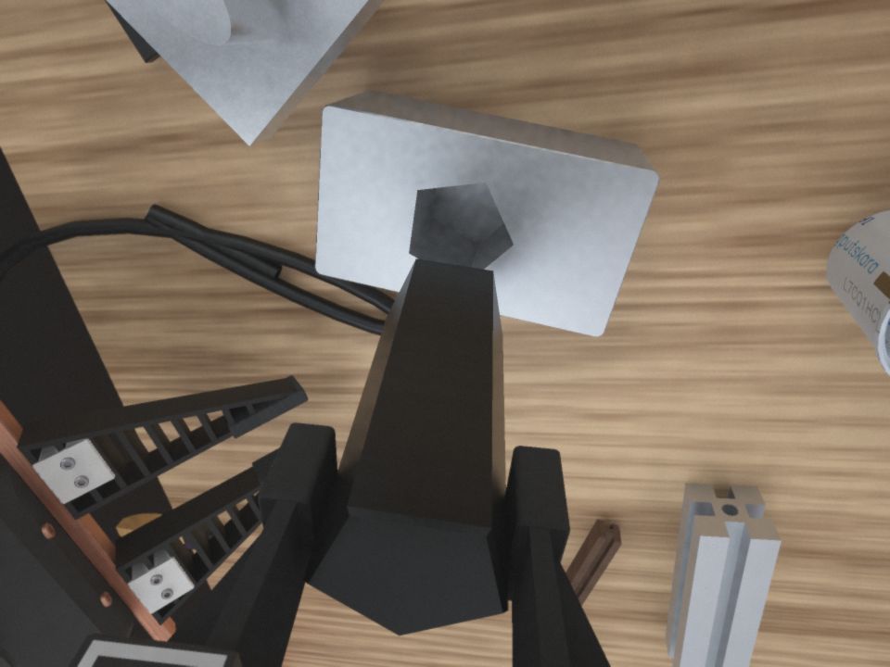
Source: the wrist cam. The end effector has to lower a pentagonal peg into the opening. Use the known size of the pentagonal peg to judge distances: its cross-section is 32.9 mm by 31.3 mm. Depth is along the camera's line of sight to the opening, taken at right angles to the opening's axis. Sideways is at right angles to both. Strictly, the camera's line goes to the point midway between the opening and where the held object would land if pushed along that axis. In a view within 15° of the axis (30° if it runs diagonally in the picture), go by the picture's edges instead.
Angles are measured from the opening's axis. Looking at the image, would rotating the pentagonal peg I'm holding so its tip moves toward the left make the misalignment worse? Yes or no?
Yes
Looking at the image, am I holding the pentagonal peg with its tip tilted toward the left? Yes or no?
Yes
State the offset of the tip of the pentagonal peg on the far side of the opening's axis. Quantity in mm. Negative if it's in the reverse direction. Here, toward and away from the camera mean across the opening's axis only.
11
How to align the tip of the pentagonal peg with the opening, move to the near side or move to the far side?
near side
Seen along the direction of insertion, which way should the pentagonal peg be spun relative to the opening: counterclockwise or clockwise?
It should be spun counterclockwise.
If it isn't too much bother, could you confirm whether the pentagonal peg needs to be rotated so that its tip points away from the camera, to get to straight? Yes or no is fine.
Yes
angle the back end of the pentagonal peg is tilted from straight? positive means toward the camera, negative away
-2°
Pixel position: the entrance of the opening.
(457, 232)
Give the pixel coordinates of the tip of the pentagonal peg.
(447, 308)
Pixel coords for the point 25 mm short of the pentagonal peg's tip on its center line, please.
(439, 362)
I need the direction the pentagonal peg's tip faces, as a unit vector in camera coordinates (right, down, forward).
[0.08, -0.55, 0.83]
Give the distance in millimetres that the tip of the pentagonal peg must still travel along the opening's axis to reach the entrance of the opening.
27 mm
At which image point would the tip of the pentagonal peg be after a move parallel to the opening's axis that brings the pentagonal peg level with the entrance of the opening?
(461, 270)
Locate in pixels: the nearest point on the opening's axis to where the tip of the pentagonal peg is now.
(442, 265)
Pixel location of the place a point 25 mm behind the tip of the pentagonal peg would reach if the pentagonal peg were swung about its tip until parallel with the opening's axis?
(429, 355)
